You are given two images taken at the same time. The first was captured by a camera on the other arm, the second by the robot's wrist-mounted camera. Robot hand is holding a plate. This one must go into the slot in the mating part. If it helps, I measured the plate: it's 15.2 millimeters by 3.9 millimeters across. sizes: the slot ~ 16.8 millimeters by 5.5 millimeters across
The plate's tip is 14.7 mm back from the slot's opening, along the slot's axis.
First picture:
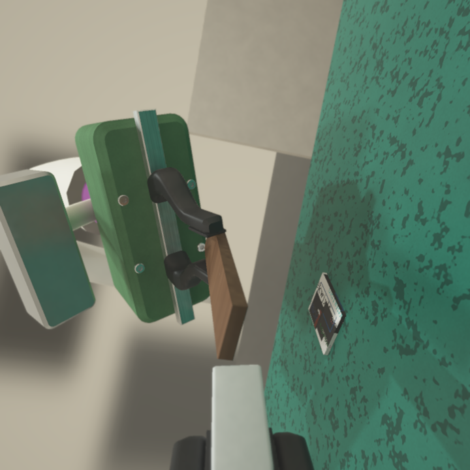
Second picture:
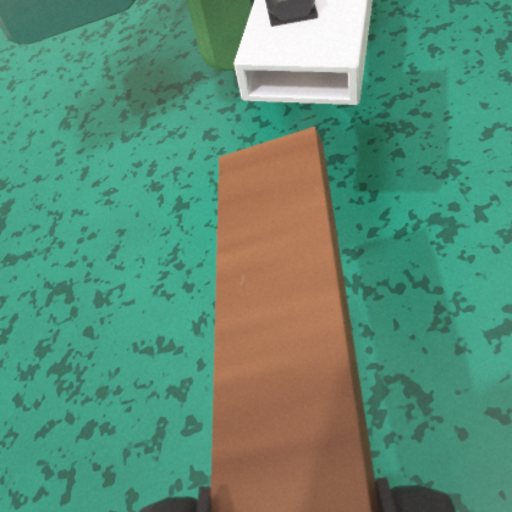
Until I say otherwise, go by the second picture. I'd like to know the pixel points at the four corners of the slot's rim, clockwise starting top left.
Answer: (244, 70), (347, 73), (348, 98), (249, 95)
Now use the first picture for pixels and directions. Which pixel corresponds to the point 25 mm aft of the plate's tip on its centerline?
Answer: (222, 284)
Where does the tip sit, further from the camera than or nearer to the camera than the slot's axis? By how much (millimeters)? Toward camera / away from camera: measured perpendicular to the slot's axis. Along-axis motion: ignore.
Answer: nearer, 2 mm
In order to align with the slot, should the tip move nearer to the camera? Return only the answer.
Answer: no
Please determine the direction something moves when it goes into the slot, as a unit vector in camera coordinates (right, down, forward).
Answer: [0.04, 0.54, -0.84]
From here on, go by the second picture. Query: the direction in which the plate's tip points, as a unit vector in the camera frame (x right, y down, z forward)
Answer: [-0.04, -0.66, 0.75]
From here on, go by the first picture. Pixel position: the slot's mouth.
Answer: (236, 396)
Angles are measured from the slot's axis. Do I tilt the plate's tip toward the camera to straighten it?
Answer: No.
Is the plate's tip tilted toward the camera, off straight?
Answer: Yes.
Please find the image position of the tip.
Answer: (232, 333)
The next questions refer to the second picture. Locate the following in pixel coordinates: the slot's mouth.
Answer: (296, 84)
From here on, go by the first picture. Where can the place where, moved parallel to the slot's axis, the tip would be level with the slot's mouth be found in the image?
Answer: (235, 391)
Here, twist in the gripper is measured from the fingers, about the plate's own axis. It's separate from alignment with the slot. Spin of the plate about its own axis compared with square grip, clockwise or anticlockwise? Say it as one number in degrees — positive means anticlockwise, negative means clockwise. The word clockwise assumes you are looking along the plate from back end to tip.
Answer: 21
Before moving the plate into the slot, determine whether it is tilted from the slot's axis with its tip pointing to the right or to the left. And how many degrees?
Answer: right, 5 deg
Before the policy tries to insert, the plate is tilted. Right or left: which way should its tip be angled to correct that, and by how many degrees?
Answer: Left, 5 degrees
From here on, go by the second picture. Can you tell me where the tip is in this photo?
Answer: (270, 149)
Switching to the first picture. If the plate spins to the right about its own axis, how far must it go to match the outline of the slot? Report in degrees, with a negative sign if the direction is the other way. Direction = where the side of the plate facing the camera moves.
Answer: -15
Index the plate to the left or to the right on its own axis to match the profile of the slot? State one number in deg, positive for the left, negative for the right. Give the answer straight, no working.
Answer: 15
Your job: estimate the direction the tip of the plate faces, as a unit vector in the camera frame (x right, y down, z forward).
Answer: [0.13, 0.32, -0.94]
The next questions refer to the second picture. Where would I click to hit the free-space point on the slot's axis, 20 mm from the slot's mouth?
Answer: (275, 179)
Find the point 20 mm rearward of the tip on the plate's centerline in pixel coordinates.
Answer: (277, 257)
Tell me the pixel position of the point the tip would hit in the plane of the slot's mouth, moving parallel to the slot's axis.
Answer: (286, 83)
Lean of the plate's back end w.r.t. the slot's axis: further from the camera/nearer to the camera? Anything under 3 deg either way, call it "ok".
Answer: nearer
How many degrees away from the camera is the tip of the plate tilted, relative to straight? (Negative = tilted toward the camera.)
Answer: 8°
